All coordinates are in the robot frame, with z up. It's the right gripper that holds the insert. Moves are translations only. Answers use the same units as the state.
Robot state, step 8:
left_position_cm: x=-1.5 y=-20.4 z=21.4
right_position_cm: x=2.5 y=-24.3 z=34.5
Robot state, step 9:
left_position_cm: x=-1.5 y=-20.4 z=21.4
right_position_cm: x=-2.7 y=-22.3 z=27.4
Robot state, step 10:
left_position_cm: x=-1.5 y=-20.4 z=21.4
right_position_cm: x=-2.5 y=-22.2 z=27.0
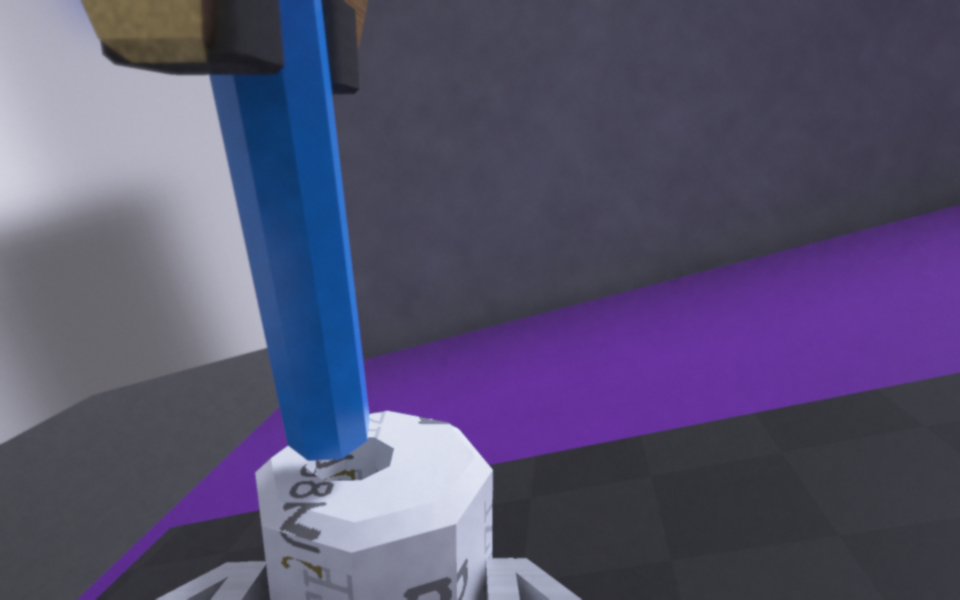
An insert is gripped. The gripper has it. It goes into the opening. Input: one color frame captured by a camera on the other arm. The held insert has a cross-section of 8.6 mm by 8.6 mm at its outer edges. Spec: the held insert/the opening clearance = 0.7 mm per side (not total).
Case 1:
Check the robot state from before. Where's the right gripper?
x=-2.5 y=-22.2 z=27.0
